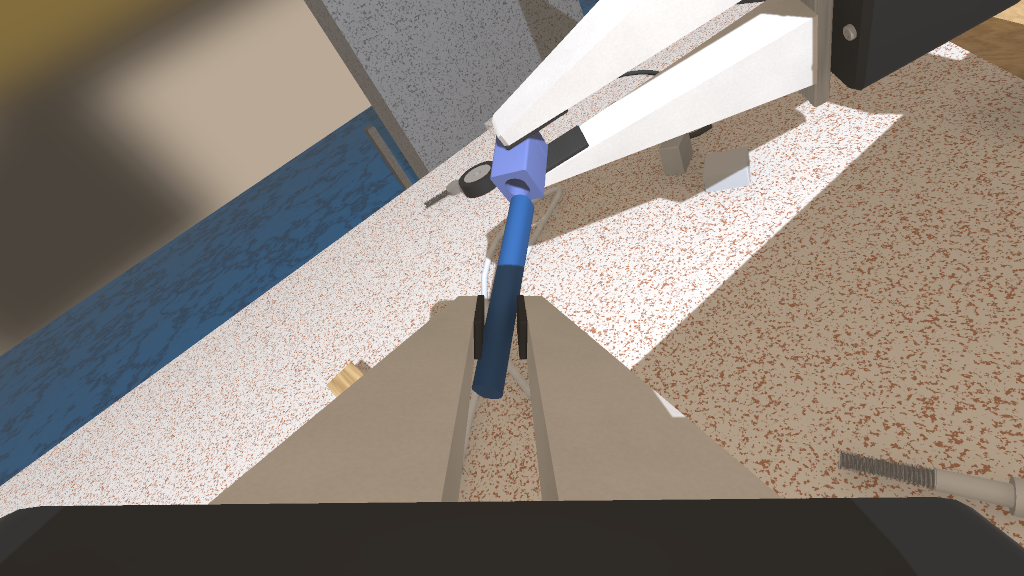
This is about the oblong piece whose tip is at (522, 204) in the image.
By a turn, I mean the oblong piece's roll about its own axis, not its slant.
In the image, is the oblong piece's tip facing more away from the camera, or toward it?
away
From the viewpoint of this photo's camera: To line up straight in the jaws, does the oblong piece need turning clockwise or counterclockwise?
clockwise
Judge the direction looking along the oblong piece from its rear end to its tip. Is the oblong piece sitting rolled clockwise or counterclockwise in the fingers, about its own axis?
counterclockwise
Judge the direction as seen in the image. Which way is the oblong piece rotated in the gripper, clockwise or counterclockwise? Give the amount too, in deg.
26° counterclockwise
